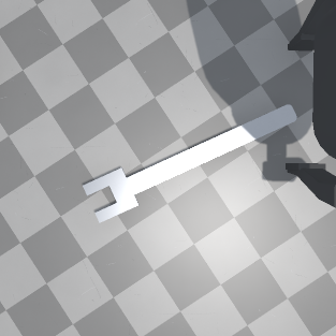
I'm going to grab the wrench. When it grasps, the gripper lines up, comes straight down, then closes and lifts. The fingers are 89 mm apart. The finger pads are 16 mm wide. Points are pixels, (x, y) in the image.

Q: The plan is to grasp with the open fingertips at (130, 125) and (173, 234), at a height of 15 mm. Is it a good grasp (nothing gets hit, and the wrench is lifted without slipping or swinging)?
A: No
